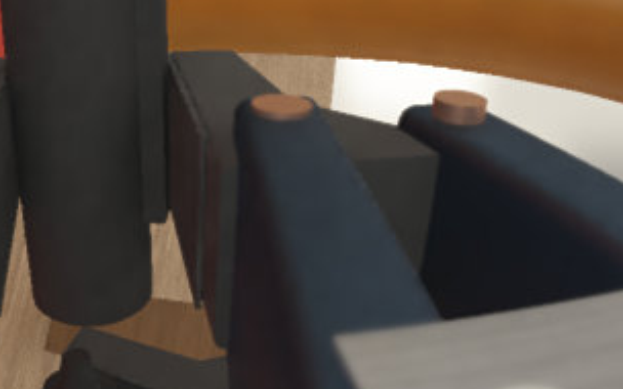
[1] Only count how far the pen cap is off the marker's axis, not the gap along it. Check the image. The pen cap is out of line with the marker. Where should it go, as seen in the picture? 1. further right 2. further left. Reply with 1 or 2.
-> 2
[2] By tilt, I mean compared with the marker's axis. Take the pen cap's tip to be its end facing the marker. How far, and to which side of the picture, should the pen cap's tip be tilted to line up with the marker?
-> 2° to the left
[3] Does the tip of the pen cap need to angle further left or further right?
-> Further left
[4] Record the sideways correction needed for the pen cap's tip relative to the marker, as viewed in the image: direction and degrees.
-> Left, 2°
